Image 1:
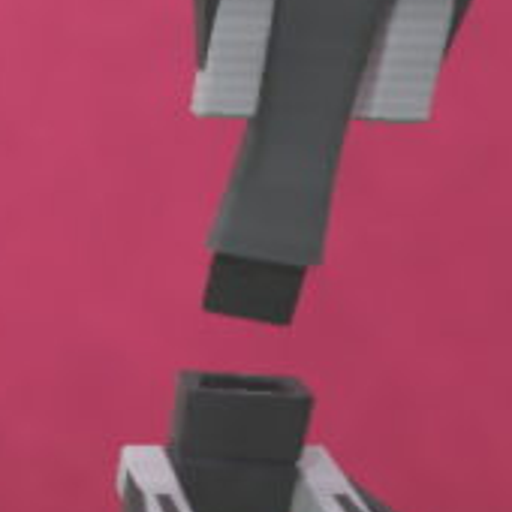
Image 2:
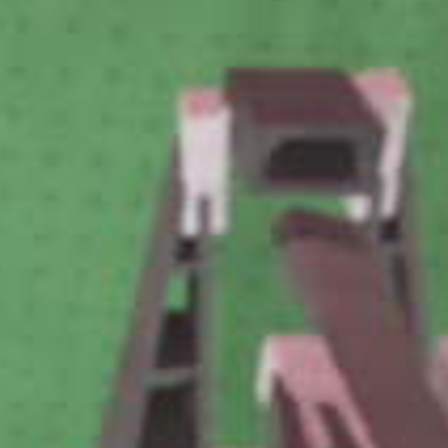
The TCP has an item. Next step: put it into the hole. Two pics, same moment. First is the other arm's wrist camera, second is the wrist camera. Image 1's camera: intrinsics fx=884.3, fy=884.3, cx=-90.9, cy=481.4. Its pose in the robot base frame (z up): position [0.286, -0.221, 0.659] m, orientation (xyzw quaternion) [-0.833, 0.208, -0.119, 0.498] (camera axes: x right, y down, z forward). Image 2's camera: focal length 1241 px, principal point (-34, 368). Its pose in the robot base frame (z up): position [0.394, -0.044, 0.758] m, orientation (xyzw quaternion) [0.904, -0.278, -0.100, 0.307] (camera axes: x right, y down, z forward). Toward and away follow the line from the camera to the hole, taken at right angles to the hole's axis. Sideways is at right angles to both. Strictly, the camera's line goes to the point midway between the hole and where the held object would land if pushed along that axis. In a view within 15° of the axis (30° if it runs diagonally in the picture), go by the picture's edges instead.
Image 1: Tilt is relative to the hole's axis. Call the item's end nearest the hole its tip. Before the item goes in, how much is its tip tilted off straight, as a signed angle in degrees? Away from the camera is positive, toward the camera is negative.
+8°
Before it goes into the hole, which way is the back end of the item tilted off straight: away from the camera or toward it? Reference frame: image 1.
The back end is tilted 8° toward the camera.
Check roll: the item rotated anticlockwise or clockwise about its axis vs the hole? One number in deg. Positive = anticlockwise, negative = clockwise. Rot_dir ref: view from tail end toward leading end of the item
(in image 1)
-17
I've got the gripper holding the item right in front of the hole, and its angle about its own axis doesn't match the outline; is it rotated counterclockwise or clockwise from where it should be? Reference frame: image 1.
It's rotated 17° clockwise from where it should be.
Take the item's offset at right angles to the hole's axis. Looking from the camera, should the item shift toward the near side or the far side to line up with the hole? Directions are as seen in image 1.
Far side
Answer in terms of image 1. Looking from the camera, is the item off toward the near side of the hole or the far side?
Near side
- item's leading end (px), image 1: (246, 313)
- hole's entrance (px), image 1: (244, 383)
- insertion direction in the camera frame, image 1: [-0.02, 0.91, 0.41]
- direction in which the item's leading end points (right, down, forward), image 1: [-0.04, 0.83, 0.56]
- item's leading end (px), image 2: (314, 225)
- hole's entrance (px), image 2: (317, 161)
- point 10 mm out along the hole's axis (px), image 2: (336, 193)
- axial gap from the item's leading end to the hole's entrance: 11 mm
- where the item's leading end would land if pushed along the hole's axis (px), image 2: (294, 188)
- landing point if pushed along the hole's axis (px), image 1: (232, 390)
